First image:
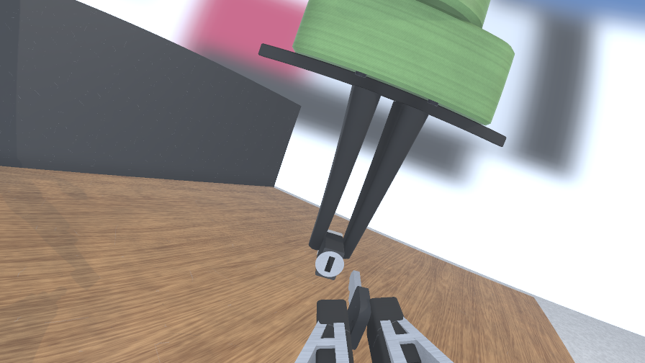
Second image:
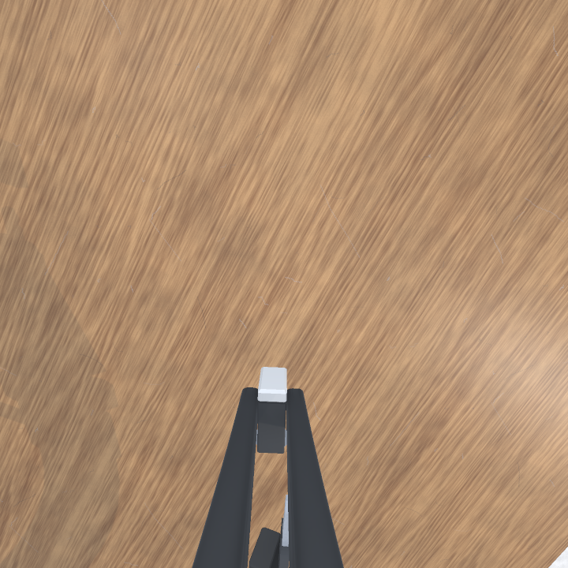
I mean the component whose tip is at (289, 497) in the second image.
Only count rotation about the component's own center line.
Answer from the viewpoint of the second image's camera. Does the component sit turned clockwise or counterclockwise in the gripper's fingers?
counterclockwise
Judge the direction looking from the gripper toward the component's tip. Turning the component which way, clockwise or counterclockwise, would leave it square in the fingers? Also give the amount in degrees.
16° counterclockwise
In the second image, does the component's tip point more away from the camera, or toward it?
toward
